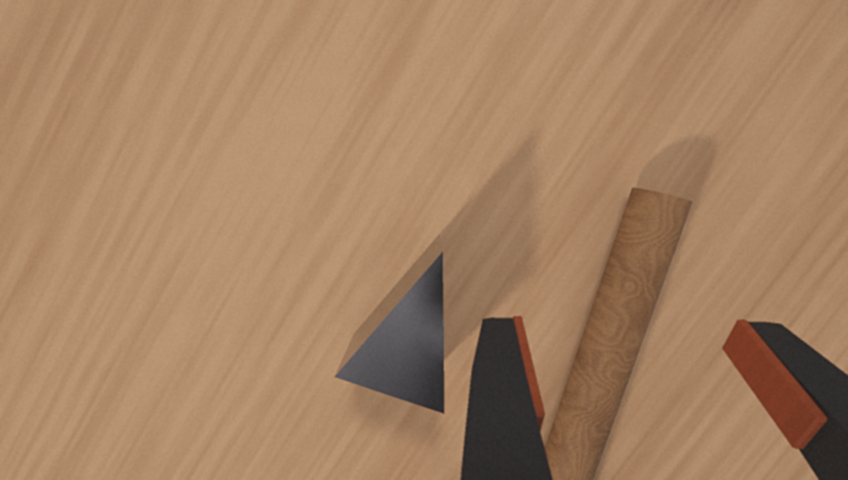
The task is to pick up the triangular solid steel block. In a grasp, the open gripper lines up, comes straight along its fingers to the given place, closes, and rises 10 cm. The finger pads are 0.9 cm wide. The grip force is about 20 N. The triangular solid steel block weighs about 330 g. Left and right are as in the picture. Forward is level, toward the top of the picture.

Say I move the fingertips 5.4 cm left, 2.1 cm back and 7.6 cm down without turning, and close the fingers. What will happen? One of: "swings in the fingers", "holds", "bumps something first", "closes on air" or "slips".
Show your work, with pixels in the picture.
Open fingertips: [338, 312] and [452, 313]
Their height above the table: 1.4 cm
Way in: clear.
The fingers overlap it by 3.2 cm from their tips.
Width at the pads: 3.6 cm
Once gripped, the pads press on it head-on.
Weight: about 330 g
Center of mass: [409, 327]
The pads can hold that.
Answer: holds

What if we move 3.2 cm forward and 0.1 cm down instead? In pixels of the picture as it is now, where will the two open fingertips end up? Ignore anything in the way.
[523, 175] and [742, 178]

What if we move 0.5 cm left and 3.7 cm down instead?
[475, 285] and [626, 287]

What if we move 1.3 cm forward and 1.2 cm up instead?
[536, 282] and [782, 285]

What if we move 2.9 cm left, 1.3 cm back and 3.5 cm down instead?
[393, 329] and [544, 332]
